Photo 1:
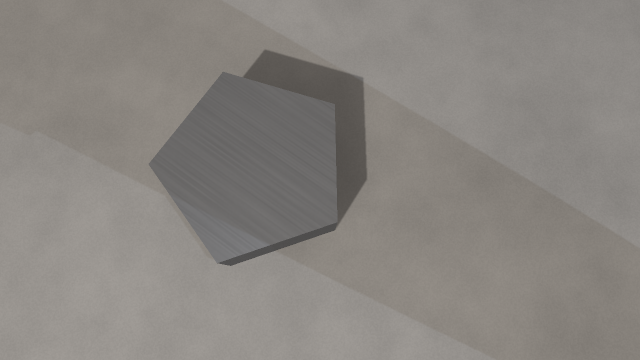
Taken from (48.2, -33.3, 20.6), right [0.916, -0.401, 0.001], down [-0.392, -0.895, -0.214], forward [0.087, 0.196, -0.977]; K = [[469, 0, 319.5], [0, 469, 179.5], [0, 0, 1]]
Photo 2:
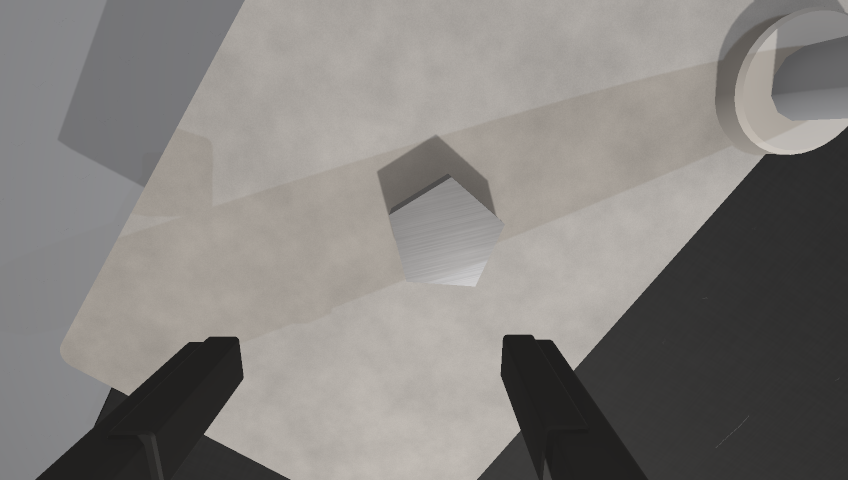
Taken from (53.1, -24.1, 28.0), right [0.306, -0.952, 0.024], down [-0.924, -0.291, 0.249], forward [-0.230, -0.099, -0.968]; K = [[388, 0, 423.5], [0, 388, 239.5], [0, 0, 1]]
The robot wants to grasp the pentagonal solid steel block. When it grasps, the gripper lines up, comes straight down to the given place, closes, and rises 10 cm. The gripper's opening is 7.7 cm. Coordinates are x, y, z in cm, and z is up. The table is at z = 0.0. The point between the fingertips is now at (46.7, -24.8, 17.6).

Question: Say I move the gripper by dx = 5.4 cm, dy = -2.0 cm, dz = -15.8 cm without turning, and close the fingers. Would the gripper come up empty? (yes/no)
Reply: yes
